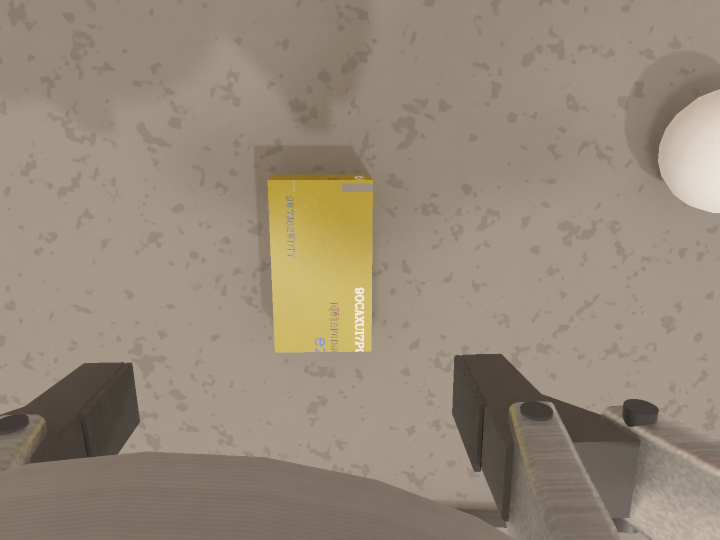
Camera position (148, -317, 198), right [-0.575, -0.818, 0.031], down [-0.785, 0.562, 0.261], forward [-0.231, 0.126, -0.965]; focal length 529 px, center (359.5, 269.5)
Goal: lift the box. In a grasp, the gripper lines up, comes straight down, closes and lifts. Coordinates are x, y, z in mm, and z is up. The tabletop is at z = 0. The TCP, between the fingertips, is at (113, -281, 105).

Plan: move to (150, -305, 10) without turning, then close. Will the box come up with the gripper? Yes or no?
No

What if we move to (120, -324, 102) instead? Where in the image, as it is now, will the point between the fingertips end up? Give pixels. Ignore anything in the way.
(462, 231)

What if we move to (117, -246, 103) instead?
(147, 462)

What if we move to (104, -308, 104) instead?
(435, 350)

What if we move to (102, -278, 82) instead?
(320, 382)

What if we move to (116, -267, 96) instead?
(237, 394)

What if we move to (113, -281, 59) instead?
(310, 309)

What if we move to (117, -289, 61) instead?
(322, 286)

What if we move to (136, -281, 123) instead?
(194, 337)
